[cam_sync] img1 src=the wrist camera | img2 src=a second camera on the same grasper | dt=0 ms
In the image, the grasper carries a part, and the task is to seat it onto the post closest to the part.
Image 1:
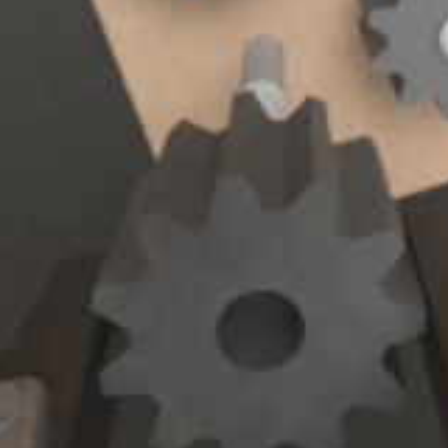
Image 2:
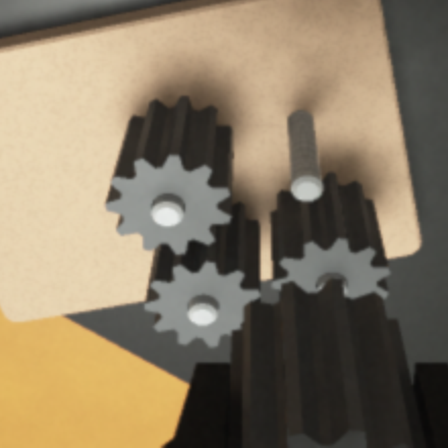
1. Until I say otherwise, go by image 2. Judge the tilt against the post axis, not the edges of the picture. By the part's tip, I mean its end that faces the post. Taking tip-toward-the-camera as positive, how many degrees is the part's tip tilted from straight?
3 degrees

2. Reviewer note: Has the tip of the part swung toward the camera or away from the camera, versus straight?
The tip has swung 3° toward the camera.

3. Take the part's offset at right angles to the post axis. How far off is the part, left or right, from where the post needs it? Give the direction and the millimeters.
1.2 mm left

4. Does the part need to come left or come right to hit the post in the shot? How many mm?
Right, 1.2 mm

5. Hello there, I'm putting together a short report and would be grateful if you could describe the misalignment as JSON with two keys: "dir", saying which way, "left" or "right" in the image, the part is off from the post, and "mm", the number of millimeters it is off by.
{"dir": "left", "mm": 1.2}
